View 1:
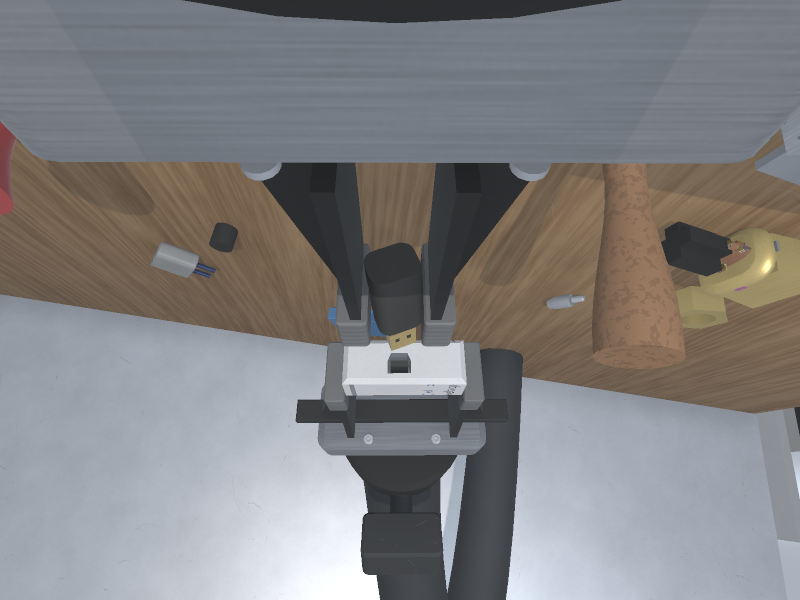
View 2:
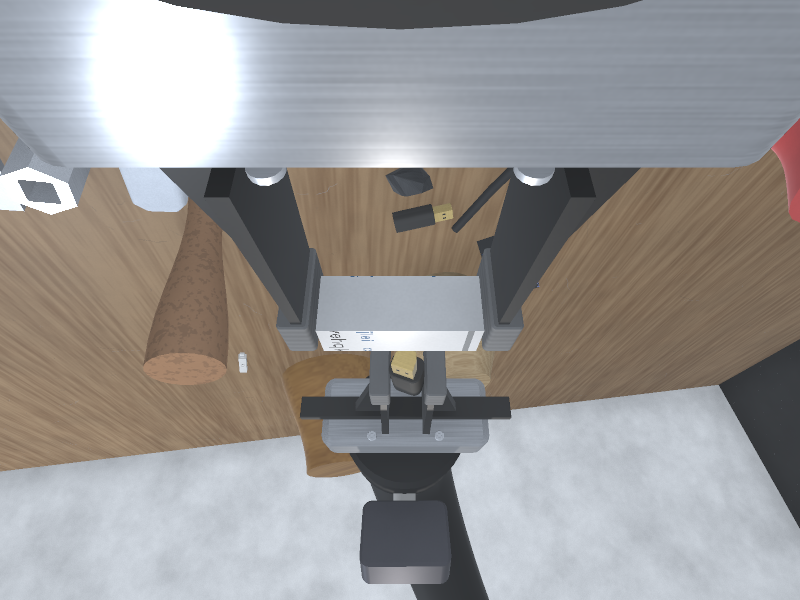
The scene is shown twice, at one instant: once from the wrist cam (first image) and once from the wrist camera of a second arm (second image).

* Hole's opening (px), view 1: (399, 362)
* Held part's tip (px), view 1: (399, 336)
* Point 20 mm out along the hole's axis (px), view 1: (399, 342)
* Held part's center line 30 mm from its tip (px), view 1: (393, 281)
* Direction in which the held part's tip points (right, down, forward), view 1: [0.05, 0.53, 0.85]
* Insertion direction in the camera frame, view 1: [-0.01, 0.46, 0.89]
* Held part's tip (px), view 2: (405, 358)
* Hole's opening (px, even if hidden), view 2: (406, 330)
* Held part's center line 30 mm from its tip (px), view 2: (408, 377)
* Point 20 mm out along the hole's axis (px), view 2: (405, 353)
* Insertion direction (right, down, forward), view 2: [0.00, -0.47, -0.88]
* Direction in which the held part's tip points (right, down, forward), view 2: [-0.05, -0.39, -0.92]
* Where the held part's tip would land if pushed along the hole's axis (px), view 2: (405, 330)
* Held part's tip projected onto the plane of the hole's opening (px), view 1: (399, 362)

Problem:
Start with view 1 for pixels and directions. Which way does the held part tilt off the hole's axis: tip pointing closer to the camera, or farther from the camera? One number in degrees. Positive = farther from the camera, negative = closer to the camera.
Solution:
-5

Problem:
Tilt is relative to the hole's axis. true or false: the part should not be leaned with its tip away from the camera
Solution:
false

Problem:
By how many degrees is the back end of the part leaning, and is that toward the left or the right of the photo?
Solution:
3°, toward the left.

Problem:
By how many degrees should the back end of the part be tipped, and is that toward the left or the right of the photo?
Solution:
3°, toward the right.

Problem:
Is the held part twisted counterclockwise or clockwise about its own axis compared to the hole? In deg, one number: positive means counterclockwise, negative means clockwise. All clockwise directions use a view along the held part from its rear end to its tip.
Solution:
20

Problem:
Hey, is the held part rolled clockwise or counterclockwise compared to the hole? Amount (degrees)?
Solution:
Counterclockwise, 20°
